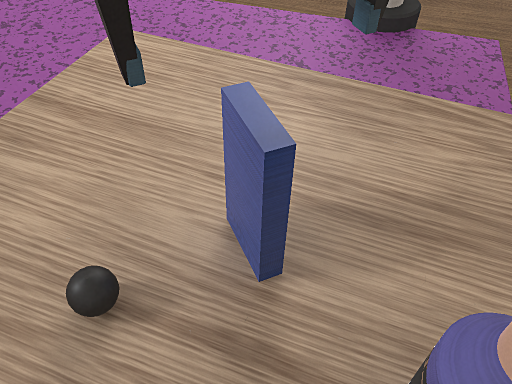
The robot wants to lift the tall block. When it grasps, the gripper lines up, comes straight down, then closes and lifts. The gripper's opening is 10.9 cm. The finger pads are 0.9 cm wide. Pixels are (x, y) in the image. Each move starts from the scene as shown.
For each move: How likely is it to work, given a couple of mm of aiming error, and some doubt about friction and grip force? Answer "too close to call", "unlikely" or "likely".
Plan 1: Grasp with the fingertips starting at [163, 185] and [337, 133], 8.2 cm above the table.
likely
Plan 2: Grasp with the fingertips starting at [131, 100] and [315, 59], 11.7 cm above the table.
unlikely
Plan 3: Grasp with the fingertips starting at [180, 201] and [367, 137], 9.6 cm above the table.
likely
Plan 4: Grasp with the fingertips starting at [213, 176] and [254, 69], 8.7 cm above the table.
unlikely
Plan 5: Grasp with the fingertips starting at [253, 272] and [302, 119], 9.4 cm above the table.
unlikely
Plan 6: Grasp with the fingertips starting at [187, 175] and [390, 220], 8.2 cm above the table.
unlikely
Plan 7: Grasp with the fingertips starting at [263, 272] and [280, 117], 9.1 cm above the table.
unlikely
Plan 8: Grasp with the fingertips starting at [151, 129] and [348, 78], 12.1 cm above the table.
unlikely
